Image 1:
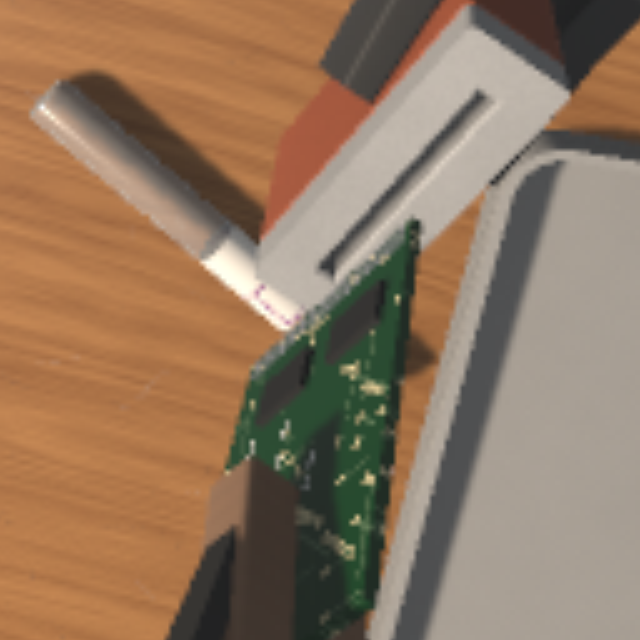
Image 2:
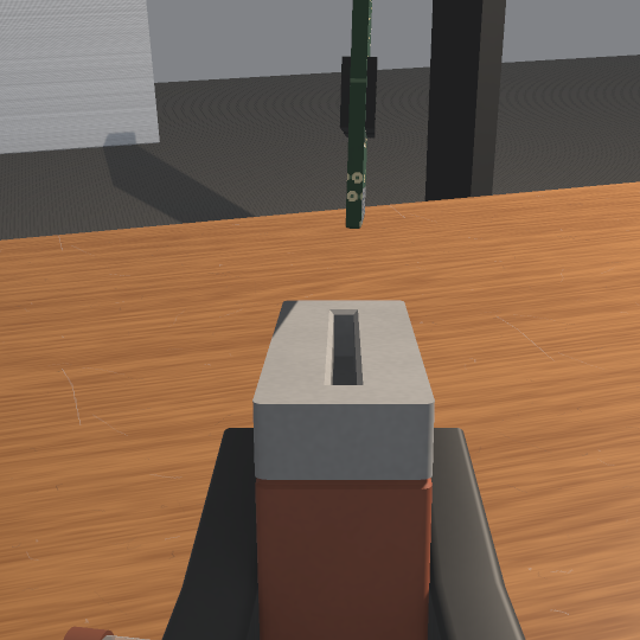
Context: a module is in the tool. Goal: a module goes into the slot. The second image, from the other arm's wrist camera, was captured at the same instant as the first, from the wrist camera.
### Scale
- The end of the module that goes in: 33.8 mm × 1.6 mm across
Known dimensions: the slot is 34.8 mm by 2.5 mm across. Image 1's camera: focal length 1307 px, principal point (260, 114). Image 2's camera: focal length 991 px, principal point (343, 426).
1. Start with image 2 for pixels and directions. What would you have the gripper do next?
Swing the module's rear end 4 deg toward the camera, pivoting on its leading end. Shift the module 1.4 mm left and 12.5 mm toward the camera. Then push it straight in.
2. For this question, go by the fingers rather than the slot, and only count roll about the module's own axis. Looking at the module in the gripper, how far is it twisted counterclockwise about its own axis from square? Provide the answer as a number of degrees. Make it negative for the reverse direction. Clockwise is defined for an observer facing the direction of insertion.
6
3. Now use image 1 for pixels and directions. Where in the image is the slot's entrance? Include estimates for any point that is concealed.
(403, 190)
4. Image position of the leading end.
(332, 297)
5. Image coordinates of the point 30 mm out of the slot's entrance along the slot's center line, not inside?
(399, 335)
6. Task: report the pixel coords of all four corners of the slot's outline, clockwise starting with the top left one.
(480, 92), (496, 103), (333, 279), (318, 269)
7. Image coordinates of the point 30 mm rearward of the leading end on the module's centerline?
(297, 473)
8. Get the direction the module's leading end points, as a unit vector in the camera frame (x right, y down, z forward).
[0.17, -0.52, 0.84]
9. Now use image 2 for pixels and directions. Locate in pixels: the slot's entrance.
(343, 341)
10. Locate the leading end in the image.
(356, 222)
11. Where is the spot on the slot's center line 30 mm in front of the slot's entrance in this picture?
(343, 49)
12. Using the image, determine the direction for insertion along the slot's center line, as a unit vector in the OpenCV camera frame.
[0.00, 0.95, 0.31]
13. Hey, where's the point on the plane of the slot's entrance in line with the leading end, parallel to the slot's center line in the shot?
(355, 318)
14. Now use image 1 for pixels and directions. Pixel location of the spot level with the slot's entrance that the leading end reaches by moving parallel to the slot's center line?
(338, 245)
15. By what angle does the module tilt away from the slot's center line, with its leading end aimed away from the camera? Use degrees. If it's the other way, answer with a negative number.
-2
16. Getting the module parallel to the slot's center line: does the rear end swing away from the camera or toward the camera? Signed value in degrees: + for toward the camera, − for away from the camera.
2
